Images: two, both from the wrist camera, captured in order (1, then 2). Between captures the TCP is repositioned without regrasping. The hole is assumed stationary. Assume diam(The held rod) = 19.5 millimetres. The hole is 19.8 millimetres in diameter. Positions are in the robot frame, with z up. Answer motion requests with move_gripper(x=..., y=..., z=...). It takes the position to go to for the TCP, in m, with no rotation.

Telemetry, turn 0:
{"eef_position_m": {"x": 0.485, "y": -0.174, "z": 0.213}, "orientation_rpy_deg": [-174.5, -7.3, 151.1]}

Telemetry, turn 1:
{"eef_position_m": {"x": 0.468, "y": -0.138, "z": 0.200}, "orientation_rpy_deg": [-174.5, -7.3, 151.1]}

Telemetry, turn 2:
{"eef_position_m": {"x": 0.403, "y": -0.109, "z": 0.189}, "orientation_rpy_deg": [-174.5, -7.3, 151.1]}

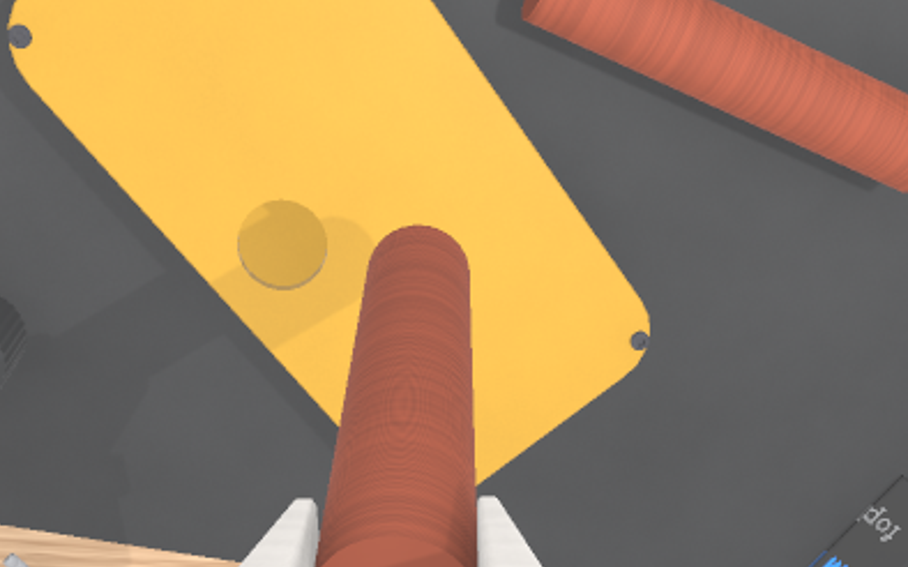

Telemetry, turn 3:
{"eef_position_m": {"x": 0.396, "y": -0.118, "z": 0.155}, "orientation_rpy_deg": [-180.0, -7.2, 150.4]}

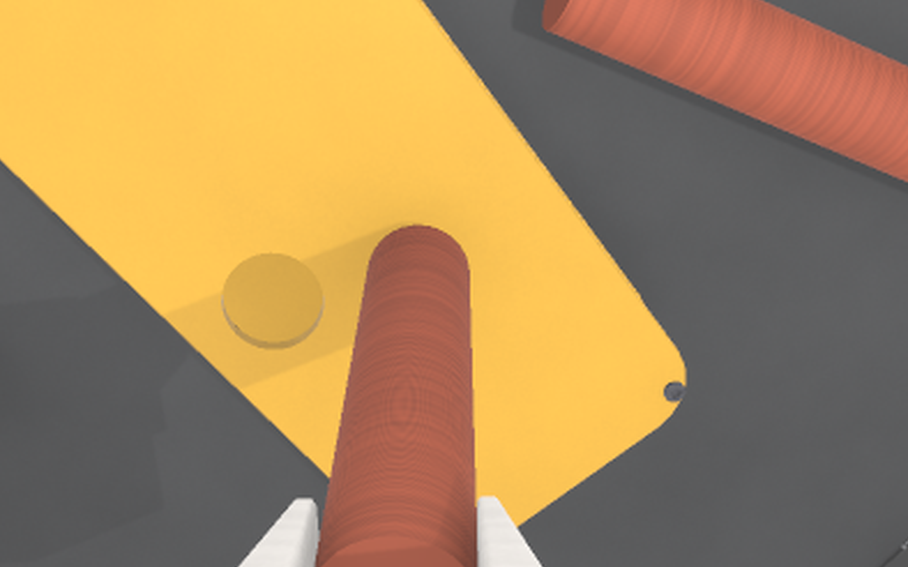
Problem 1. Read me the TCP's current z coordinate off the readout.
0.155 m
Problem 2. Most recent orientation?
[-180.0, -7.2, 150.4]
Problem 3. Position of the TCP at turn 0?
{"x": 0.485, "y": -0.174, "z": 0.213}
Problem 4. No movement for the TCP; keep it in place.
move_gripper(x=0.396, y=-0.118, z=0.155)
